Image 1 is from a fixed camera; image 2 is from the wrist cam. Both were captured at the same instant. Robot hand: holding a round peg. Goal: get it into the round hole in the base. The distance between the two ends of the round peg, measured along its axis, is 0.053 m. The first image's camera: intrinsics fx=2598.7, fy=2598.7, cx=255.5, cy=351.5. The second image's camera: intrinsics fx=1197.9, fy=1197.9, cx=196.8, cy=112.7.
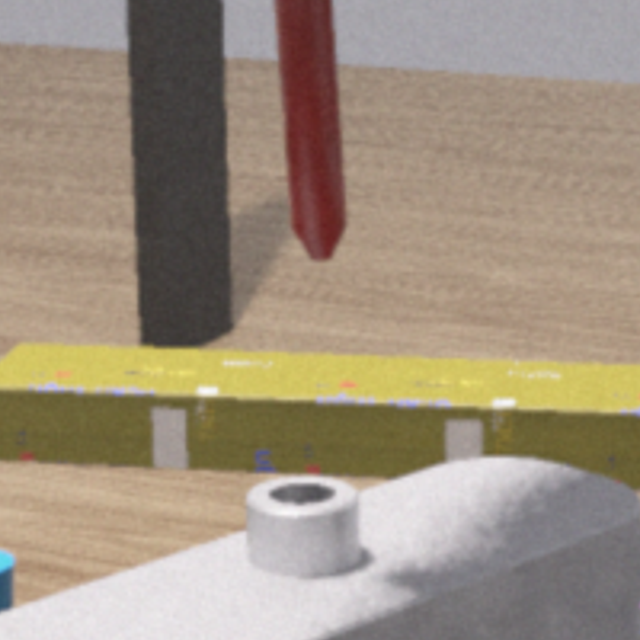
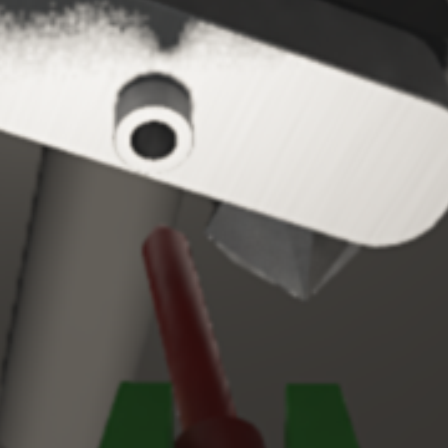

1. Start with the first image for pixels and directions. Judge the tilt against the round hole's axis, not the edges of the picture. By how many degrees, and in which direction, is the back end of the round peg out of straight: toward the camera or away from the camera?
7°, toward the camera
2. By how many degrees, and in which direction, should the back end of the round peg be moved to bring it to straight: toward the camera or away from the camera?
7°, away from the camera
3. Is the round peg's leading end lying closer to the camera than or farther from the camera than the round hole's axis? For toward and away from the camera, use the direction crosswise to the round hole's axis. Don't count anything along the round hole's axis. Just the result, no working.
Closer
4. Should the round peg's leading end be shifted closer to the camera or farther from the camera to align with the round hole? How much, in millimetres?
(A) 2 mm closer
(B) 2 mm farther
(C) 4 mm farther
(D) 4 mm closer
B
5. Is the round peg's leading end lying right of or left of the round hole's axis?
Right
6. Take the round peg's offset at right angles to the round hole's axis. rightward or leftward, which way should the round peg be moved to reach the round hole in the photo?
leftward
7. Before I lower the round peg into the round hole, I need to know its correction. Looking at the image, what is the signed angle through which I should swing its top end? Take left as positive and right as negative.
-3°
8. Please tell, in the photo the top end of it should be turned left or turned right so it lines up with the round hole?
right
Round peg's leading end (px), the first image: (321, 257)
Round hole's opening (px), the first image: (302, 493)
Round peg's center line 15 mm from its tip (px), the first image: (312, 126)
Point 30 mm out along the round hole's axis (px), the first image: (296, 233)
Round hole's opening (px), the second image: (153, 140)
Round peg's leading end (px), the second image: (160, 231)
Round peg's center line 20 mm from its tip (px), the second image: (185, 330)
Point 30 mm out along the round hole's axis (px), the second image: (158, 261)
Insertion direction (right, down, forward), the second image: [-0.05, -0.52, 0.85]
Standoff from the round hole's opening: 28 mm
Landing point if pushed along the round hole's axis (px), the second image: (156, 123)
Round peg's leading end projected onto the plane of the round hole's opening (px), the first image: (326, 497)
